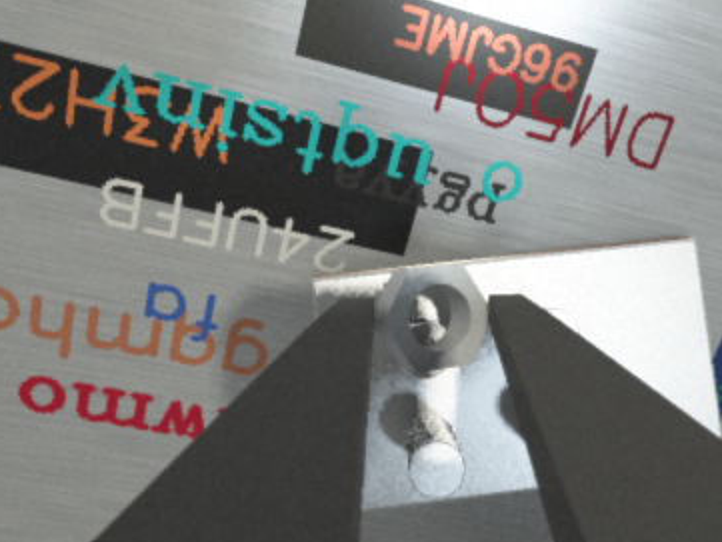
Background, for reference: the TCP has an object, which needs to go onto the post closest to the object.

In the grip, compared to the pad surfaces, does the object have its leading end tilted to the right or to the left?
left

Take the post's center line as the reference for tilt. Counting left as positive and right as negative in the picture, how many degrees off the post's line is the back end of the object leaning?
-18°

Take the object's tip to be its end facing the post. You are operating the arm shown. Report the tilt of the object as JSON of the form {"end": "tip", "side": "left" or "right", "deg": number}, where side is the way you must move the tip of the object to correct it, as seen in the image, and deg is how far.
{"end": "tip", "side": "right", "deg": 18}

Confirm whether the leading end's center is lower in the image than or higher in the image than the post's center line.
higher

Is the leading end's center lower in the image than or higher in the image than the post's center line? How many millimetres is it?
higher, 8 mm

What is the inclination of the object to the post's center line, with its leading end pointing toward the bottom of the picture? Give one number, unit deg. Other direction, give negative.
0

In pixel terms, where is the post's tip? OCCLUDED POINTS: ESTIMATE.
[424, 350]

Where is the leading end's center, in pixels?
[422, 314]

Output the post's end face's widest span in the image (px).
57 px

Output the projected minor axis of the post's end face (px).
55 px

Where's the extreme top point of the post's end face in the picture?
[424, 322]

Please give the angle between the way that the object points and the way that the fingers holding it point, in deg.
27°

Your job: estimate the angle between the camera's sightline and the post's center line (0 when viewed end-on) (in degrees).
7°

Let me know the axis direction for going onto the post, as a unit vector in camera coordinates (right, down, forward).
[-0.05, 0.08, 1.00]

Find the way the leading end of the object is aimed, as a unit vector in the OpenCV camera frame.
[-0.36, 0.08, 0.93]

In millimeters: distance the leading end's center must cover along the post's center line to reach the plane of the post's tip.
Unclear from nearly end-on: about 0 to 6 mm. A look from the side would settle it.

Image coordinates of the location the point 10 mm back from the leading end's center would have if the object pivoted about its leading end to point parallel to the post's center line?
[423, 317]

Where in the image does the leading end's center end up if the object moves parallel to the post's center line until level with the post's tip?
[421, 313]

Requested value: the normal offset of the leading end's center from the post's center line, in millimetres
8 mm
